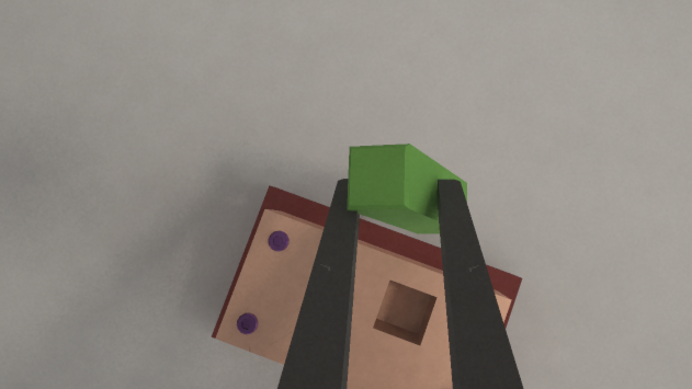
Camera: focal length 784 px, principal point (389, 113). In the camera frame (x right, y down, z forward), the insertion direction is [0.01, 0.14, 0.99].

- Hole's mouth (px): (405, 312)
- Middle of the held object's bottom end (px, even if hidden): (443, 209)
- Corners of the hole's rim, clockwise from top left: (389, 279), (437, 297), (420, 345), (372, 328)
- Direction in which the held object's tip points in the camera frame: [0.32, 0.24, 0.92]
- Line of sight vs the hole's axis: 6 deg
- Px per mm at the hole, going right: 4.6
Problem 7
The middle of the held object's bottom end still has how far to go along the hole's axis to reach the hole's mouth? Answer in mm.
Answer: Hard to tell from nearly end-on: about 3 to 22 mm. A look from the side would settle it.
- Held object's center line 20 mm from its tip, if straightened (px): (450, 207)
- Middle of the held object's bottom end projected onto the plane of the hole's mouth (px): (442, 209)
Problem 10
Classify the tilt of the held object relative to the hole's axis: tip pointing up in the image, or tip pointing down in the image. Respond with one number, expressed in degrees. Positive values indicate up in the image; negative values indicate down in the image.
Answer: -6
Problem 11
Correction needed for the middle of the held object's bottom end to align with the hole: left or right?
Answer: Left
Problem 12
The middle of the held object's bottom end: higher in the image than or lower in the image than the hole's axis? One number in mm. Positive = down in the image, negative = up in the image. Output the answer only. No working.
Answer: -22.5
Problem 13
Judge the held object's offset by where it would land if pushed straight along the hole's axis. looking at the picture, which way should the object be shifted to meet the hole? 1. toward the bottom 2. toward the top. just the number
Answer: 1
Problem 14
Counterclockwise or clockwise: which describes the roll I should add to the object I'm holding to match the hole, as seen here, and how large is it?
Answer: Clockwise, 20°.
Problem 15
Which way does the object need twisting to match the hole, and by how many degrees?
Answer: Clockwise, 20°
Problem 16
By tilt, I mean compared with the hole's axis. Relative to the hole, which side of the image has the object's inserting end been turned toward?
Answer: Right
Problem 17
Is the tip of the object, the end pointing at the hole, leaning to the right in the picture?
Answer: Yes
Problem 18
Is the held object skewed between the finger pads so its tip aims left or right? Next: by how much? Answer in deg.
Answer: 19 deg right
